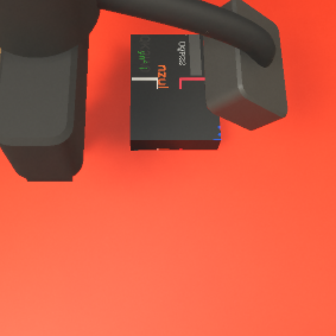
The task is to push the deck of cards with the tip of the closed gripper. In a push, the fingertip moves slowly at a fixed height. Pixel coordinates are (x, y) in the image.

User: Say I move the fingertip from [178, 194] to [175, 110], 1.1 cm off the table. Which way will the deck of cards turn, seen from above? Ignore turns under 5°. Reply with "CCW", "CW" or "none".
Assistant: none
